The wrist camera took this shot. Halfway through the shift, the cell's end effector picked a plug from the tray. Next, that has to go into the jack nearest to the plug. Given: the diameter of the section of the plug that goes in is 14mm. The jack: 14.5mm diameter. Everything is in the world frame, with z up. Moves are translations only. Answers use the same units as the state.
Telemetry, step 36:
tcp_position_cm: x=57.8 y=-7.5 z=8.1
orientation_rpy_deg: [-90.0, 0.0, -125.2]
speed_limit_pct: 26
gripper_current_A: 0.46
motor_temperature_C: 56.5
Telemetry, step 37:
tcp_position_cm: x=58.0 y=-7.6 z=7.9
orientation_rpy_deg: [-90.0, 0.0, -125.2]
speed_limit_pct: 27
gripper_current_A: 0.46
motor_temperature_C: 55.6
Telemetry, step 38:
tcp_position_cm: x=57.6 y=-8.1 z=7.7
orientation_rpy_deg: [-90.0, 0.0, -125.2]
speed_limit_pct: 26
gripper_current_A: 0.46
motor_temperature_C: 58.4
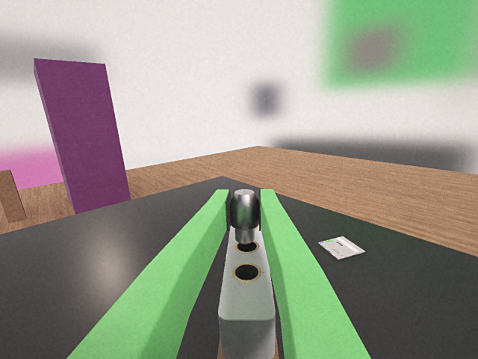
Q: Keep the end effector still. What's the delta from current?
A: x=0.0 y=0.0 z=0.0
